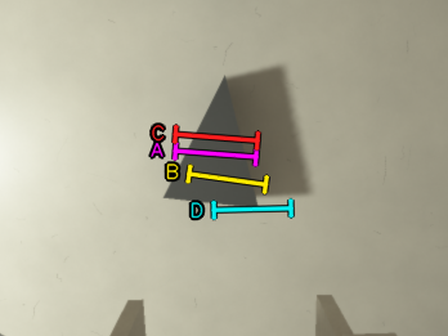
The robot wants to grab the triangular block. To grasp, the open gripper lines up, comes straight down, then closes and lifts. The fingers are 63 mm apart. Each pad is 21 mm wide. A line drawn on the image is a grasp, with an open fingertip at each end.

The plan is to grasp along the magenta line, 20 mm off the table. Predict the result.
It's held firmly, and lifts cleanly.
